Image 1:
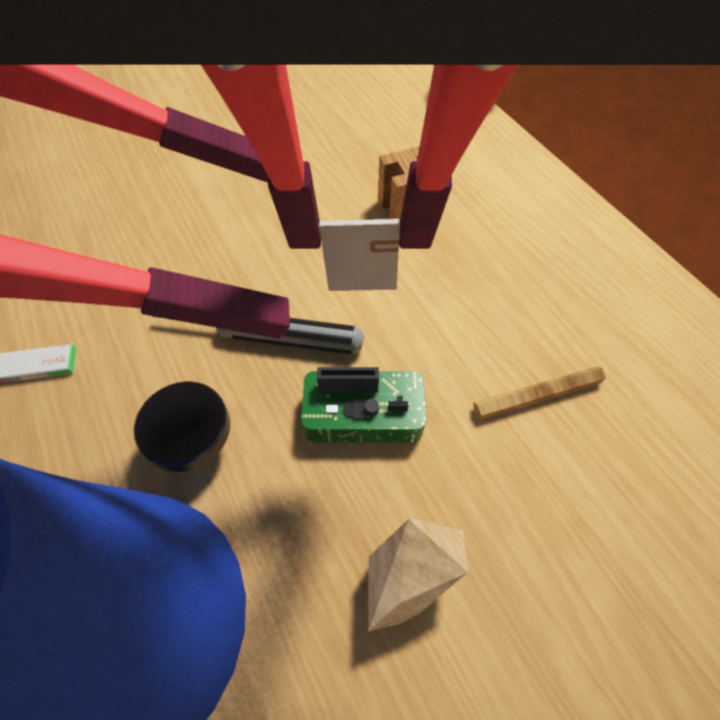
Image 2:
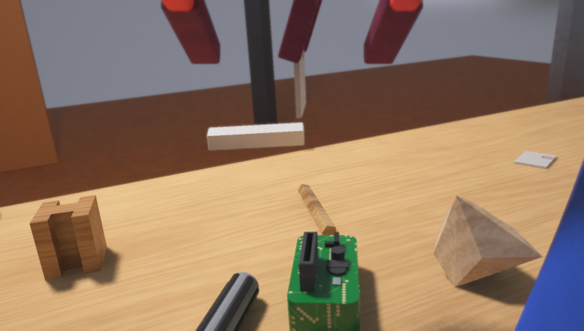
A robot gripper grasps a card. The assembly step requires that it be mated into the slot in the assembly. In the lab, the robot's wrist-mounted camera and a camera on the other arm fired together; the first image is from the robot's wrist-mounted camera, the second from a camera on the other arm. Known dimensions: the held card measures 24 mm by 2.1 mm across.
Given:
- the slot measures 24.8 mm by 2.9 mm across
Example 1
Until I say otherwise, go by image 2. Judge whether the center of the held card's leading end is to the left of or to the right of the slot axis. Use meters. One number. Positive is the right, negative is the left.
-0.0001
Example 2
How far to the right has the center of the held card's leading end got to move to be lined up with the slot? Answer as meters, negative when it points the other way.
0.0001
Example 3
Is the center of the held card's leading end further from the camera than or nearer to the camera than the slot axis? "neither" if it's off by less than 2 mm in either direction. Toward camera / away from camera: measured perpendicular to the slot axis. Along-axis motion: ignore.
Further
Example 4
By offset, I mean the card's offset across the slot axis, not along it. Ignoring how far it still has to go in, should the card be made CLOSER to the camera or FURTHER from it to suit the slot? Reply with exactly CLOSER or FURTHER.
CLOSER
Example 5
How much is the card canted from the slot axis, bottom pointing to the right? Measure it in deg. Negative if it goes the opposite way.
-1
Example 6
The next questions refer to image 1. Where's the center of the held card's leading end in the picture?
(362, 288)
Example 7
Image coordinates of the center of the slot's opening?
(348, 372)
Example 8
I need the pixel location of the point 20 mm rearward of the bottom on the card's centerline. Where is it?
(360, 249)
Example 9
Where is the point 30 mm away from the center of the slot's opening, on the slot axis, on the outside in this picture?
(346, 336)
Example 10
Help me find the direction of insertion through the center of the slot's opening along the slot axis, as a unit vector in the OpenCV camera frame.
[0.00, 0.50, 0.87]
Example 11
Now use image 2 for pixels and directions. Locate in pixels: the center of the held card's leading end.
(301, 110)
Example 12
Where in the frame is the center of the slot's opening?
(308, 246)
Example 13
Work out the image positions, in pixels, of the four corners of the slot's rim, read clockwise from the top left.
(307, 233), (313, 233), (309, 261), (303, 261)
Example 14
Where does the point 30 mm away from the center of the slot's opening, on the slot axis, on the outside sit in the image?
(305, 184)
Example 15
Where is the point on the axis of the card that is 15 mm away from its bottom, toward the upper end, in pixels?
(299, 74)
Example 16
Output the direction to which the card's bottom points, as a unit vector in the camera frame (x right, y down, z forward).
[0.05, 0.93, 0.37]
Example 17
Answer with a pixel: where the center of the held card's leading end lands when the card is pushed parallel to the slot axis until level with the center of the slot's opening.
(307, 239)
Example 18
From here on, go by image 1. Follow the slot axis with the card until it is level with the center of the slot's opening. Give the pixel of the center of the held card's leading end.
(362, 371)
